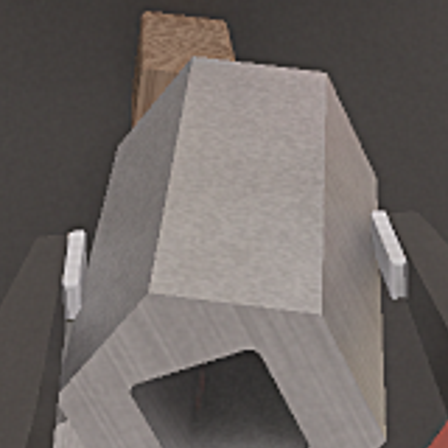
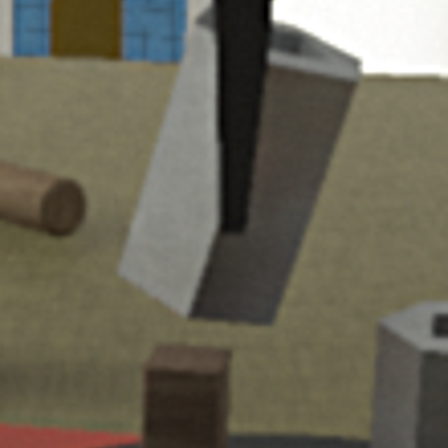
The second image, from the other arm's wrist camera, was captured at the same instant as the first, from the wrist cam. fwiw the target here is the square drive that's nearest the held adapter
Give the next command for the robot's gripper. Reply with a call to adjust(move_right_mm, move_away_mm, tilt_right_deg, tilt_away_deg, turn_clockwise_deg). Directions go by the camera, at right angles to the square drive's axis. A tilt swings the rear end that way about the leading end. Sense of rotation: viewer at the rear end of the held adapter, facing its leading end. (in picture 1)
adjust(-6.7, -2.8, 9, -14, 32)
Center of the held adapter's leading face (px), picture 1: x=247, y=161
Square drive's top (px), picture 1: x=185, y=122
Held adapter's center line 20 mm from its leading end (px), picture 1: x=236, y=262
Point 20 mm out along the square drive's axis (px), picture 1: x=190, y=171
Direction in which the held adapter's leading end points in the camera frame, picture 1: [0.07, -0.43, 0.90]
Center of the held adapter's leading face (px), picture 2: x=202, y=284
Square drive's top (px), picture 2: x=188, y=357
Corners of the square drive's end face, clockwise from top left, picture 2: x=158, y=342, x=232, y=348, x=219, y=373, x=141, y=367
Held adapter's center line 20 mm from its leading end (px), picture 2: x=237, y=178
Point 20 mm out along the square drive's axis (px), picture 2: x=191, y=241
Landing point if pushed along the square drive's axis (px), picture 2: x=201, y=344
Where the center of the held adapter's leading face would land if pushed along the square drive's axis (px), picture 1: x=241, y=135

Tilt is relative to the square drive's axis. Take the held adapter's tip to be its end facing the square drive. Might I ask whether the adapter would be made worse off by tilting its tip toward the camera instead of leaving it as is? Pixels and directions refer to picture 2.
No

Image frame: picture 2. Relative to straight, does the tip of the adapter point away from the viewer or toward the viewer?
away

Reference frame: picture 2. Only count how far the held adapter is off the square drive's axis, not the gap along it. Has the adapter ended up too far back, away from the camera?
Yes
